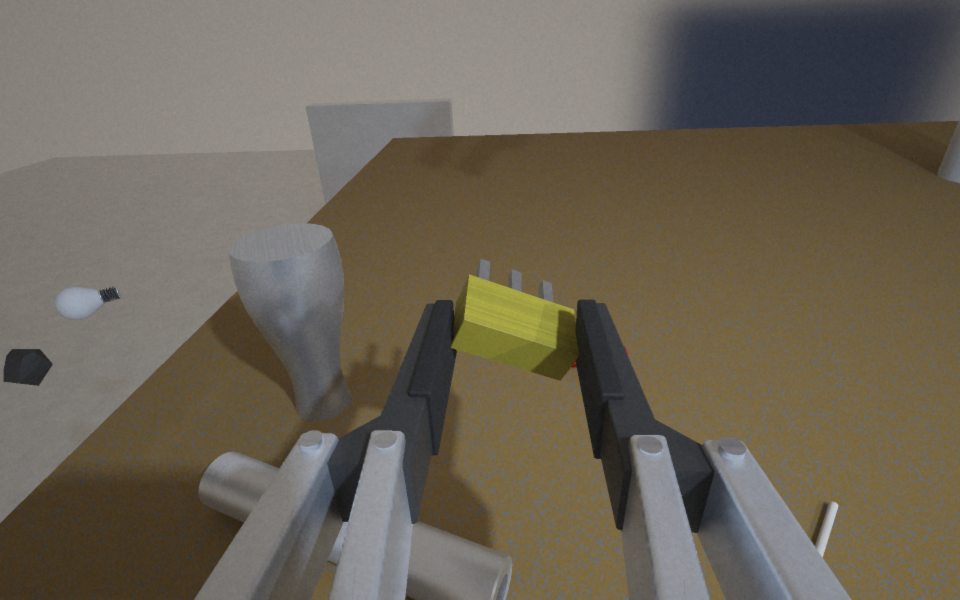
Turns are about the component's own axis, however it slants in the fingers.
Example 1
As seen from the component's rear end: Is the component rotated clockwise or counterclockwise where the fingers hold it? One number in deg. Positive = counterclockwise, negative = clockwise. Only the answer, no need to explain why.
-24
